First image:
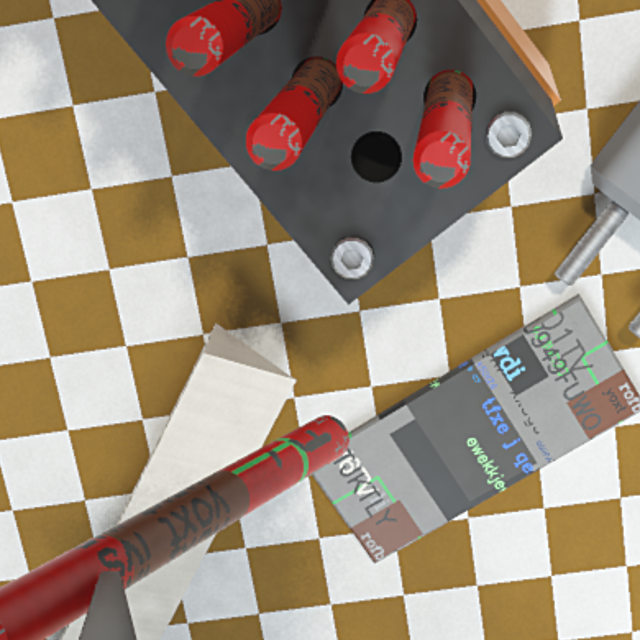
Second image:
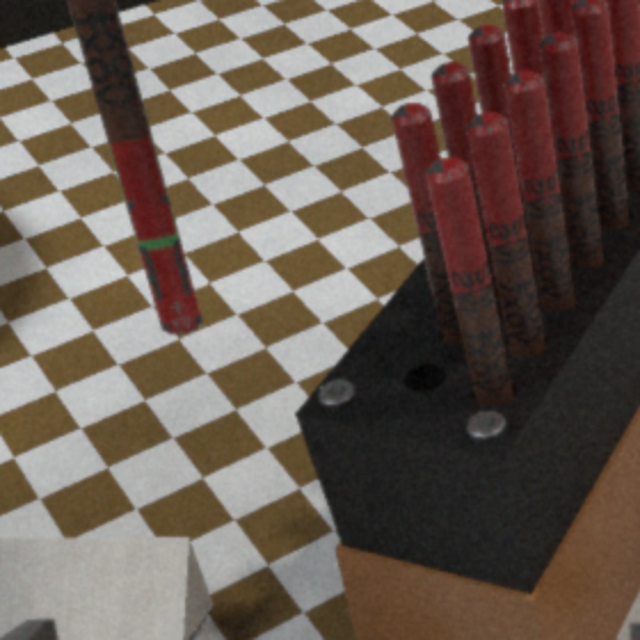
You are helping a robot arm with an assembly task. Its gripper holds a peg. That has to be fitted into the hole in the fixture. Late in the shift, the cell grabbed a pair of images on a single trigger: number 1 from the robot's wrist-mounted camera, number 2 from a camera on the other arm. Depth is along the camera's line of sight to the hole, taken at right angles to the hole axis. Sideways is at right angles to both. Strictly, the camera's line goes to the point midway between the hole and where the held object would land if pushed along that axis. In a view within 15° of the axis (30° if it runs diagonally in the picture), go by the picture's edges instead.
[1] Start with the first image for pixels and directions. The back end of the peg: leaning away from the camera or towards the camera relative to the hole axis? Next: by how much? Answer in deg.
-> 2 degrees towards

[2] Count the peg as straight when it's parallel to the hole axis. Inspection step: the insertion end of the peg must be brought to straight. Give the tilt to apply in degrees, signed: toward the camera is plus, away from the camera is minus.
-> 2°

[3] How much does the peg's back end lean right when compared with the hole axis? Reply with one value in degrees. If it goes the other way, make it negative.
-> -21

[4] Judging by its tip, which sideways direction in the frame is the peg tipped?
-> Right

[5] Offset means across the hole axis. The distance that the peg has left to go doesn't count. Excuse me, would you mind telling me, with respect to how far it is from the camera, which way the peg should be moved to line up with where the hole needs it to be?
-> Nearer the camera
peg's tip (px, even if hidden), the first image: (331, 435)
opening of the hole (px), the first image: (376, 157)
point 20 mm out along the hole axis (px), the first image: (365, 188)
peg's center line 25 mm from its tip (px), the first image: (244, 485)
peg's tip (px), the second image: (183, 330)
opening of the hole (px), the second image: (424, 378)
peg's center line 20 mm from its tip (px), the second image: (147, 202)
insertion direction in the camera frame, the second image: [0.10, 0.70, 0.71]
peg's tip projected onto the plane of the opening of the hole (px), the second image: (228, 438)
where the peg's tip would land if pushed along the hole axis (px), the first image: (346, 376)
